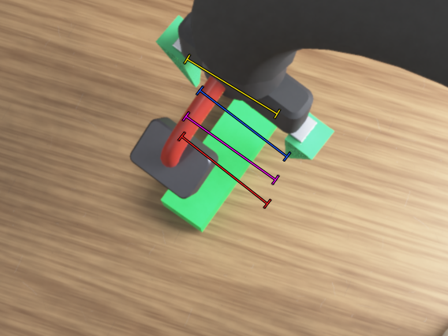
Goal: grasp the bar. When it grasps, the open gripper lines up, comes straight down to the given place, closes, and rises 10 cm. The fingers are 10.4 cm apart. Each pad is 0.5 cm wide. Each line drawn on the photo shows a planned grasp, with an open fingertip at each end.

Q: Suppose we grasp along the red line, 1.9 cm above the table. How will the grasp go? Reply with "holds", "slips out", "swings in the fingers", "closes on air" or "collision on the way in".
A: holds
